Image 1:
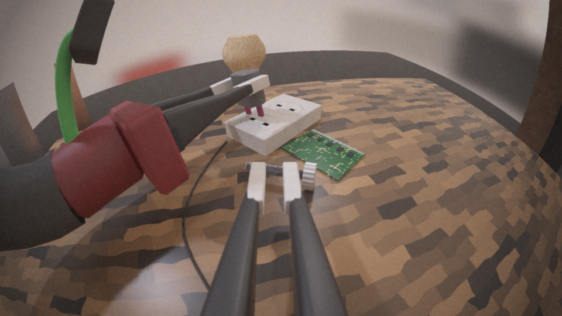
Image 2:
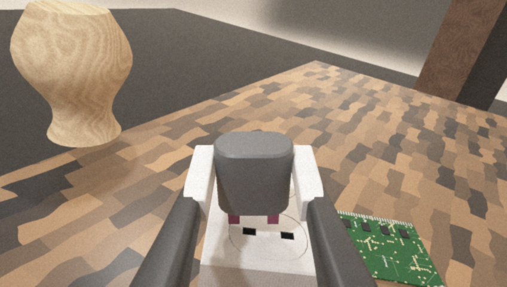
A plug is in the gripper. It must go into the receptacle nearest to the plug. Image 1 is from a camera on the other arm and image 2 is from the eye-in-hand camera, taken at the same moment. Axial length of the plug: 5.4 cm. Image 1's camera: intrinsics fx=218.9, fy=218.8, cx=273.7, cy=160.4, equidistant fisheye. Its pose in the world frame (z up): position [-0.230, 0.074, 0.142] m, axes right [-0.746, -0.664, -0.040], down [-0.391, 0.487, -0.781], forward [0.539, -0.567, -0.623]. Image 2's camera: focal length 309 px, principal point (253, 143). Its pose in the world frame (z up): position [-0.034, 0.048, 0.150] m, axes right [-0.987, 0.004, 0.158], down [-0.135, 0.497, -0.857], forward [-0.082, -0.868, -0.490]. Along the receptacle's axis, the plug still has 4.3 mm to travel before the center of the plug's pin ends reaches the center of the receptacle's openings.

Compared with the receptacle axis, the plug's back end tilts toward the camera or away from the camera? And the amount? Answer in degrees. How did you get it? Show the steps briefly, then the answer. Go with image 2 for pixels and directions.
Leading end at (253, 222)
50 mm back along its center line: (253, 149)
If it were straight, that would be at (269, 147)
The difference has a component of 4.2 px toward the camera
At about 1.03 px/mm, that's 4.2 / 1.03 = 4.1 mm
Its back end leans asin(4.1 / 50) = 5° that way, so its leading end points away from the camera
Final answer: toward, 5°
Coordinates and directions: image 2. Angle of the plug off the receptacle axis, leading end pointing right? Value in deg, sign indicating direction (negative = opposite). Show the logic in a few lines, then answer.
Leading end at (253, 222)
50 mm back along its center line: (253, 149)
If it were straight, that would be at (269, 147)
The difference has a component of 14.9 px left
At about 2.05 px/mm, that's 14.9 / 2.05 = 7.3 mm
Its back end leans asin(7.3 / 50) = 8° that way, so its leading end points right
Final answer: 8
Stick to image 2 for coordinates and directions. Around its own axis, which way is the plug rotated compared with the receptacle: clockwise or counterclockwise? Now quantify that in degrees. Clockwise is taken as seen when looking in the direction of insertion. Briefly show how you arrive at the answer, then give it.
Across its leading end, its midline runs from (228, 222) to (278, 222)
Matched to the receptacle, that would run from (228, 222) to (278, 222)
So it's rolled about 0°
Final answer: 0°
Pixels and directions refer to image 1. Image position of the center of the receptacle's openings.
(259, 121)
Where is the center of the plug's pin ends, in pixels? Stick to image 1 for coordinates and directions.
(255, 115)
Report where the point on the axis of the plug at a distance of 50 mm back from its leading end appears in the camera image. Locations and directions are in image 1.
(244, 75)
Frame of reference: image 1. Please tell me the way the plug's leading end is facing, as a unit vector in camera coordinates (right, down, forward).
[0.19, 0.81, 0.56]
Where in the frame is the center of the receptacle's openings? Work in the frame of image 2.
(268, 233)
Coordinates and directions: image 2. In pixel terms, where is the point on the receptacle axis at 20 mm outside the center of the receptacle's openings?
(275, 207)
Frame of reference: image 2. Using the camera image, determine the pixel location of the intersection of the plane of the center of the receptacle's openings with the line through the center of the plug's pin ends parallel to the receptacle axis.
(252, 227)
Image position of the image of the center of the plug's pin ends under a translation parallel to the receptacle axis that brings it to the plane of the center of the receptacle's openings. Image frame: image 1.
(255, 118)
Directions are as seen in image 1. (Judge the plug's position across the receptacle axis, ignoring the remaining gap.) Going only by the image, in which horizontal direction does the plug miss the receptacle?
Leftward
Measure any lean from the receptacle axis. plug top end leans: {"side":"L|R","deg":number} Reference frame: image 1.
{"side":"L","deg":8}
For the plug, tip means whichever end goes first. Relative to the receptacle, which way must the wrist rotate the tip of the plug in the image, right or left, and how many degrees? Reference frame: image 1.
Left, 8 degrees
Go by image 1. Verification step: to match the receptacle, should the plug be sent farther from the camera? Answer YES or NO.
NO
